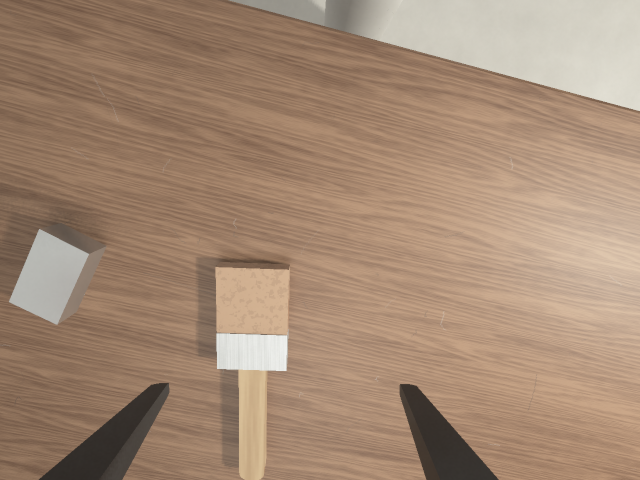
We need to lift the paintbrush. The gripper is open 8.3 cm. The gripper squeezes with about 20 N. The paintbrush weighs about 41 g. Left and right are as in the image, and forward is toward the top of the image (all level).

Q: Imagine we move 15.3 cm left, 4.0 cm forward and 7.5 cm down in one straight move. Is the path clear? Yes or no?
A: Yes

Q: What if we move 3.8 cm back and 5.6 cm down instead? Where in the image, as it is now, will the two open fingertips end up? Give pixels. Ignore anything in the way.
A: [215, 388] and [373, 389]

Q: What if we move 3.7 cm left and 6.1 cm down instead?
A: [141, 317] and [303, 318]

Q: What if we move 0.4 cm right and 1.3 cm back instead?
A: [181, 418] and [407, 419]

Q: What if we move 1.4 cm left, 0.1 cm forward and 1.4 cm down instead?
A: [146, 365] and [357, 366]

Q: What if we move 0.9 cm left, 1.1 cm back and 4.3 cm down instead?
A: [185, 353] and [360, 354]

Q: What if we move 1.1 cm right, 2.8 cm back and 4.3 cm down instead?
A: [230, 386] and [400, 386]

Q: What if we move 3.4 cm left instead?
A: [73, 388] and [305, 389]

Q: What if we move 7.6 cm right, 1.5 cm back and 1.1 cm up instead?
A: [384, 444] and [623, 444]
